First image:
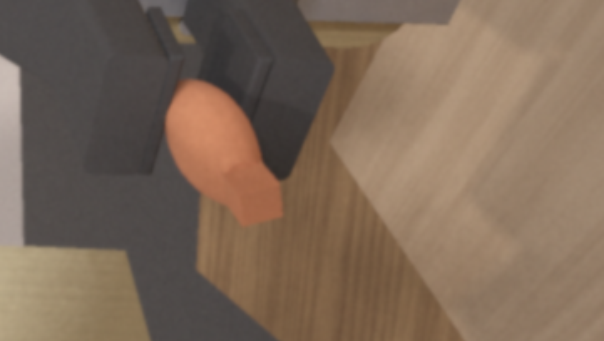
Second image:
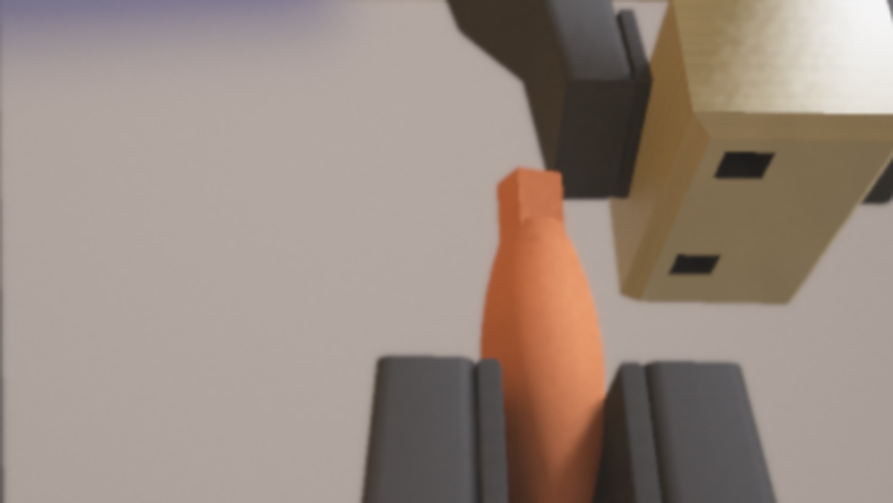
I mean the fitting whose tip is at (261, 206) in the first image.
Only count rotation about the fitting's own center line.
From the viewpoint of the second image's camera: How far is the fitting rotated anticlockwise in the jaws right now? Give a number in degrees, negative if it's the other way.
-20
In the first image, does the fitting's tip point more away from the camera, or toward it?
Toward
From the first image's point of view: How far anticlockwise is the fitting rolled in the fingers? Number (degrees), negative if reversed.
20
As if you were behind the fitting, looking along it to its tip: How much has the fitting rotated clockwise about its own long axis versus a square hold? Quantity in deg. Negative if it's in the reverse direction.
20
